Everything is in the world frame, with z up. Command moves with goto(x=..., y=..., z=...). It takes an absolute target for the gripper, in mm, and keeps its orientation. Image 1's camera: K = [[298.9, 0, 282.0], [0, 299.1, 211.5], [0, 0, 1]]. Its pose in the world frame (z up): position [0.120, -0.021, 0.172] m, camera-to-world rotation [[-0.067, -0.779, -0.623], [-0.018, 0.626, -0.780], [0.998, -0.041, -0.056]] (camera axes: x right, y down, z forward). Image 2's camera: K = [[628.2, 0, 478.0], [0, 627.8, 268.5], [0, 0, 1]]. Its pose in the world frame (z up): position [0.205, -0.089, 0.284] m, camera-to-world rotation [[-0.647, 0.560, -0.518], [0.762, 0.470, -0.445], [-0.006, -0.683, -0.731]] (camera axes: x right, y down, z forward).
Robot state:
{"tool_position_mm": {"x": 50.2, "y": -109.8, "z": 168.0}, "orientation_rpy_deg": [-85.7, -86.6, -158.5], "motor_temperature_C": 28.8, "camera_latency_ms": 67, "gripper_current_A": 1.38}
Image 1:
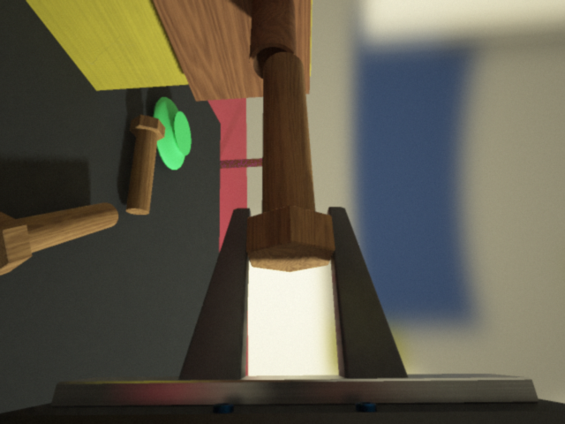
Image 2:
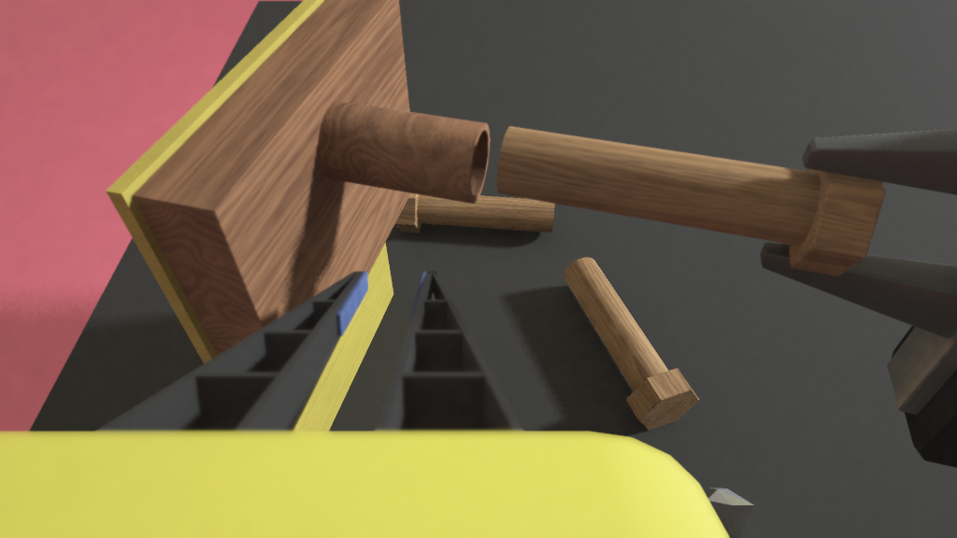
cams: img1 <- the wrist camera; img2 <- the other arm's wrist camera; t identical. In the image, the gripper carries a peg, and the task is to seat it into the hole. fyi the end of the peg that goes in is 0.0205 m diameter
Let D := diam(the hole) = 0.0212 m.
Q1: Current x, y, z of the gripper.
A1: {"x": 50.2, "y": -109.8, "z": 168.0}
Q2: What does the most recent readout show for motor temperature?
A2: 28.8 C
